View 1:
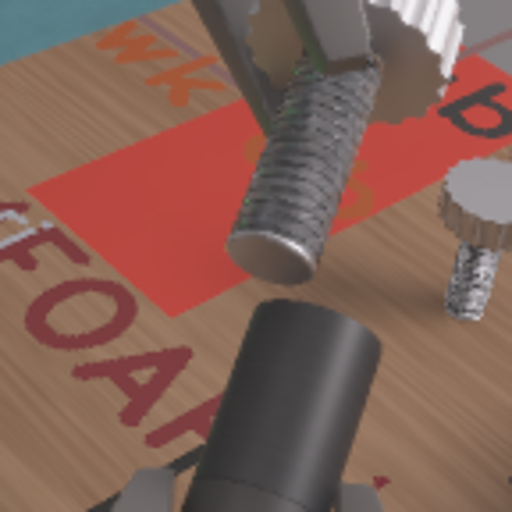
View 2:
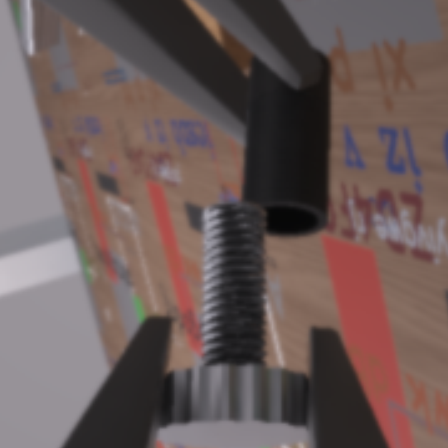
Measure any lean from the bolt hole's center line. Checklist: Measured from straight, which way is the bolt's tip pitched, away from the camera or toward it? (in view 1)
The tip is pitched 4° toward the camera.

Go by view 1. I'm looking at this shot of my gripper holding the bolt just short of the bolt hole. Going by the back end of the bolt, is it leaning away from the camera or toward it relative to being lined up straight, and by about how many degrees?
Away from the camera, 4°

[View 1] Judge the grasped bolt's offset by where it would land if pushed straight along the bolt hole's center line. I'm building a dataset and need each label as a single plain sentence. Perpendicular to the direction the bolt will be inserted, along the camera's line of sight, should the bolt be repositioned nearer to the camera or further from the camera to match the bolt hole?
It should be repositioned further from the camera.

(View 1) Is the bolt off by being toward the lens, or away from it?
Toward the lens, 8.1 mm.

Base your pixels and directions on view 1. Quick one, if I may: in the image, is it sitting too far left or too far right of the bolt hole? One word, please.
left
